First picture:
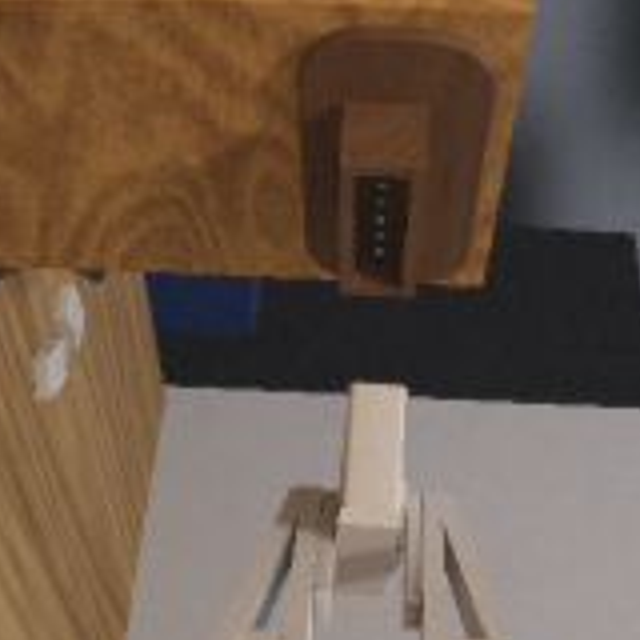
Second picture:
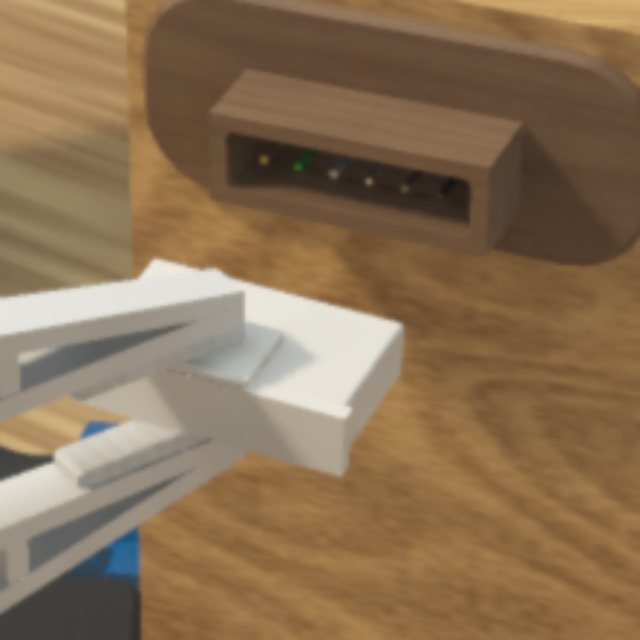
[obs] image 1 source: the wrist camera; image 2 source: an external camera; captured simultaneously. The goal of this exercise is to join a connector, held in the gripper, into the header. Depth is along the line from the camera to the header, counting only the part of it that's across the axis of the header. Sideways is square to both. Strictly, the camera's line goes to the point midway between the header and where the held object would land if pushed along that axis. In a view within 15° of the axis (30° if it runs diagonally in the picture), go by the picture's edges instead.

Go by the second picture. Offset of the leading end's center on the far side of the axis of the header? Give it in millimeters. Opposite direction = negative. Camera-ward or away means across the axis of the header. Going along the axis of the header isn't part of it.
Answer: -2

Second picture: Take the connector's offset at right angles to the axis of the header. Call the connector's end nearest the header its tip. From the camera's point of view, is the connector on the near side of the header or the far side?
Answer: The near side.

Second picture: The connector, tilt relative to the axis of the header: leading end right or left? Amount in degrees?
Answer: Left, 1 degree

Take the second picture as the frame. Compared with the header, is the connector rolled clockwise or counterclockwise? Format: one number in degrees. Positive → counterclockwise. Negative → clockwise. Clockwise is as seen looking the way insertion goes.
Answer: -3

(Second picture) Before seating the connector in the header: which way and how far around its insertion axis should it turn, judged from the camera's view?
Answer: counterclockwise 3°

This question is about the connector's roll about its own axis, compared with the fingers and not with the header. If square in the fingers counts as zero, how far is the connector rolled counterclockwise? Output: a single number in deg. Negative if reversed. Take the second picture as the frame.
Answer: -3
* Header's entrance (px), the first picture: (379, 236)
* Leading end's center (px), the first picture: (370, 429)
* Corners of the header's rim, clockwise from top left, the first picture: (354, 174), (411, 177), (402, 290), (353, 288)
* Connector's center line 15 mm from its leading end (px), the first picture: (363, 537)
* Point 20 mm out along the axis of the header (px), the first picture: (373, 364)
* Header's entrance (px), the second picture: (346, 184)
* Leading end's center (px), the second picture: (276, 316)
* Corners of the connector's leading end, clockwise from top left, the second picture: (153, 256), (405, 323), (401, 376), (152, 309)
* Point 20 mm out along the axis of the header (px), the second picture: (275, 272)
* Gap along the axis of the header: 28 mm
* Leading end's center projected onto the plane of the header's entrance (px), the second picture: (375, 190)
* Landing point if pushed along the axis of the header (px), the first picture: (379, 250)
